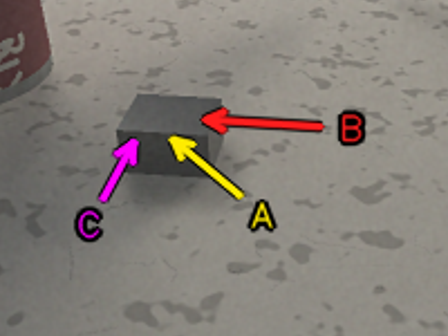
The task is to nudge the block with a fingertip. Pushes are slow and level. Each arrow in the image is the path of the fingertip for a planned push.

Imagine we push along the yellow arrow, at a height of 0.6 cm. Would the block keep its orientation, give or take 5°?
No
